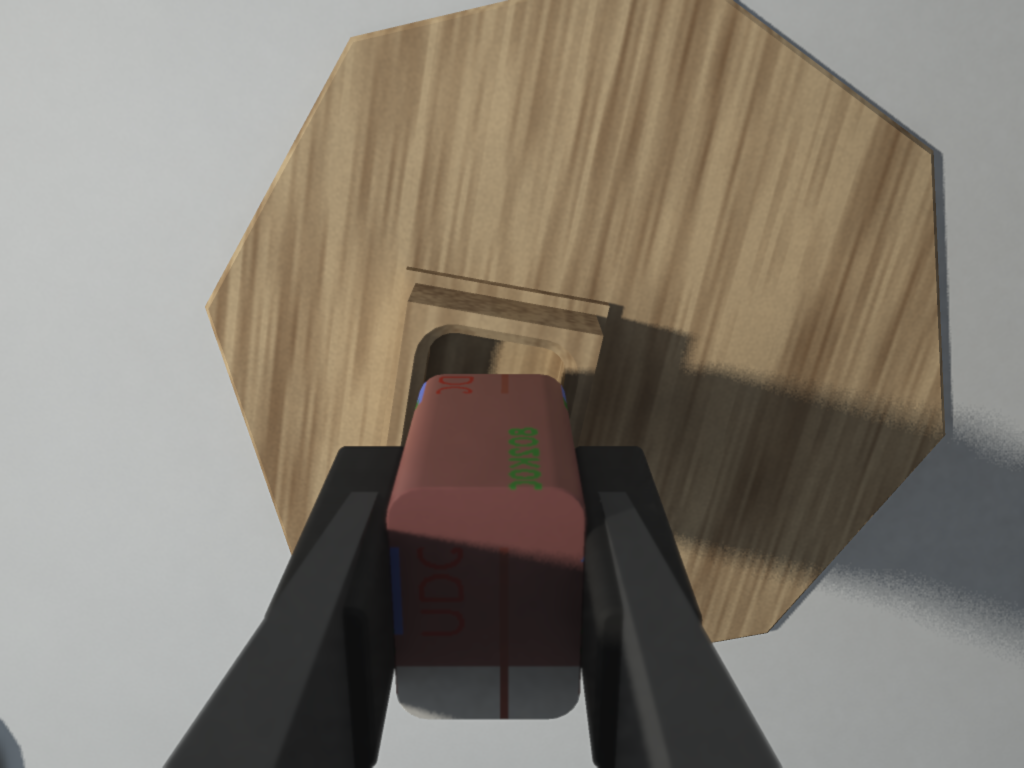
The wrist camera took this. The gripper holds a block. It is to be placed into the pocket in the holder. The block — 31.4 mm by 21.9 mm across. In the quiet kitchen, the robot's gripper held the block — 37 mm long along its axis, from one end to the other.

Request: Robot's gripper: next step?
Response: Twist the block 10° clockwise, as seen from its tail end. Shift the block 1.7 mm to the left and 0.5 mm nearer to the camera. Then push it straight in.

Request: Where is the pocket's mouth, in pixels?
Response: (484, 435)

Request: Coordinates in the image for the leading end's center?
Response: (492, 469)

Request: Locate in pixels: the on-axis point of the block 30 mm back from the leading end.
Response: (488, 578)

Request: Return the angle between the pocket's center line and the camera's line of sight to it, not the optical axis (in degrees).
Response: 24°

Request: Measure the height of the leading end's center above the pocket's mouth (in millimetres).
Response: 11.6 mm

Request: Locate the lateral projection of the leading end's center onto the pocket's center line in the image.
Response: (482, 465)

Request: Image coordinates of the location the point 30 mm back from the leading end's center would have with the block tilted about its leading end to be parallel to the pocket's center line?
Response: (488, 578)
